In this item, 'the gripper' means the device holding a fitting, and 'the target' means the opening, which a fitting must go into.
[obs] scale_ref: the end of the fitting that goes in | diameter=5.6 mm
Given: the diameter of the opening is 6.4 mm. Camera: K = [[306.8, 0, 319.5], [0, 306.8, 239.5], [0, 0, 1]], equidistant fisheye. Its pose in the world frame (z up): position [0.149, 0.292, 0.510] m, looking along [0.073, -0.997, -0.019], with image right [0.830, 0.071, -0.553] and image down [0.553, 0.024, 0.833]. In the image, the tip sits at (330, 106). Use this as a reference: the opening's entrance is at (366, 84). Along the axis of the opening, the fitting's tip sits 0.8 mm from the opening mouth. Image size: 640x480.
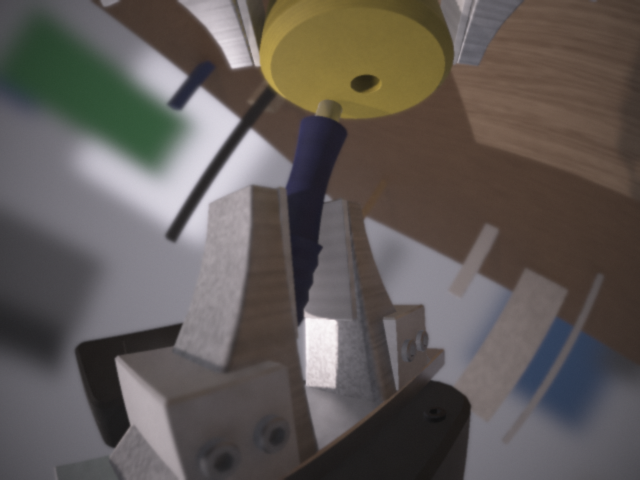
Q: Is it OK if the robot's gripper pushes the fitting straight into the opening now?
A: No. Tilt the fitting's tail end 15° to the right, pivoting on its tip. Shift the fitting 7.9 mm to the right and 6.9 mm nearer to the camera. Then push it straight in.
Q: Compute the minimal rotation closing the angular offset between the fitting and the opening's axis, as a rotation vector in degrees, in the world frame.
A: [-3, 14, -2]
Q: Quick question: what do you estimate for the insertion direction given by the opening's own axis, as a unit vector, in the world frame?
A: [-0.53, -0.19, -0.83]
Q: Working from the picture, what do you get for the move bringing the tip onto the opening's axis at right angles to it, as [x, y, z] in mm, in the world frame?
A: [4.7, 8.1, -4.9]
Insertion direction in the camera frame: [0.00, -0.99, 0.17]
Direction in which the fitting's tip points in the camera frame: [0.25, -0.95, 0.16]
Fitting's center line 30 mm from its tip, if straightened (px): (332, 234)
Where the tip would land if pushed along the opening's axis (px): (330, 103)
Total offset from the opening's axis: 10.5 mm
